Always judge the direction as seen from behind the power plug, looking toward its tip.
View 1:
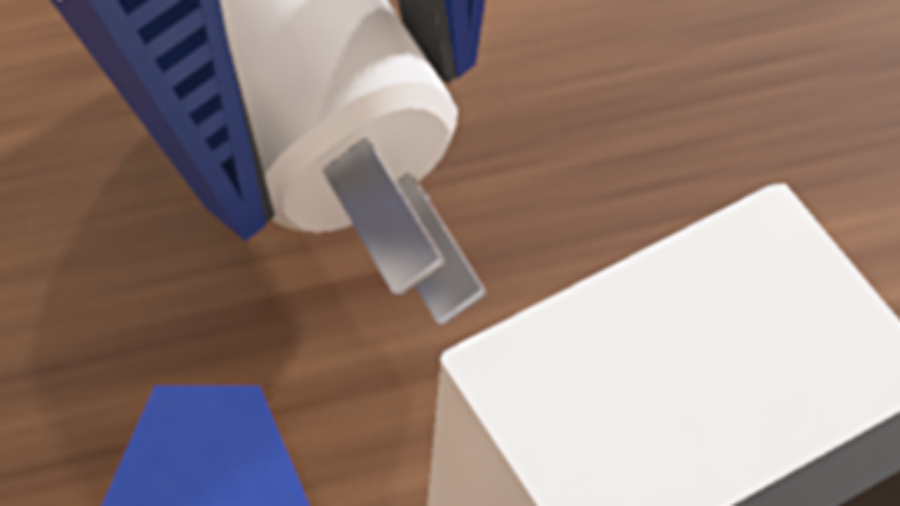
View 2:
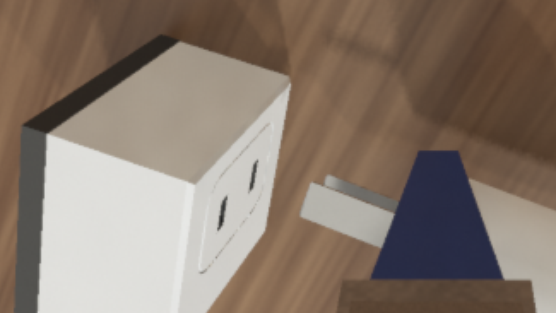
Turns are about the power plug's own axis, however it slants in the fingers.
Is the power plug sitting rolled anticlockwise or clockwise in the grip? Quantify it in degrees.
27° clockwise
